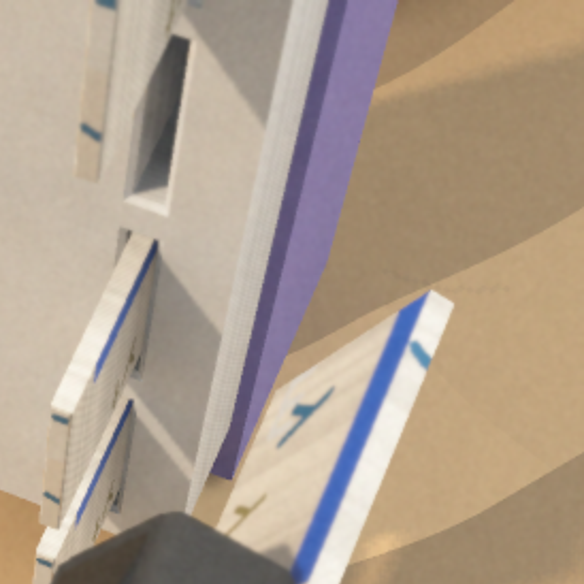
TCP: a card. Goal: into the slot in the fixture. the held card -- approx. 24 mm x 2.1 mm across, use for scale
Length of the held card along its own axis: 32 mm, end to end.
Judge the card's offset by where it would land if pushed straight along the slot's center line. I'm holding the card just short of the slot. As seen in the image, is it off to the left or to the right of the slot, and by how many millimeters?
To the right, 22.4 mm
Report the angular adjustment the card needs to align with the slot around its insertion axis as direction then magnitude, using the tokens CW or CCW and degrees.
CCW 22
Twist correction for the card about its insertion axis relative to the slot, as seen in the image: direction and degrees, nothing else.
counterclockwise 22°
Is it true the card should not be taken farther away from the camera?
No
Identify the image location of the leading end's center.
(361, 347)
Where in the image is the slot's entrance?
(157, 125)
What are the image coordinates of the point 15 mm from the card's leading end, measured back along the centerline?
(294, 504)
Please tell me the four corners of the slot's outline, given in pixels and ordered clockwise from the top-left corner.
(152, 31), (188, 43), (162, 210), (130, 199)
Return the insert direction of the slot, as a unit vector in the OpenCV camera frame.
[0.43, -0.82, 0.37]
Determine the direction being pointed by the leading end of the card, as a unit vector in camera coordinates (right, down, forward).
[0.43, -0.82, 0.37]
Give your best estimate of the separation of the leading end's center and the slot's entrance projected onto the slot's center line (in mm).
17.4
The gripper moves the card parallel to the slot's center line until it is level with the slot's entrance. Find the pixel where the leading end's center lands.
(433, 176)
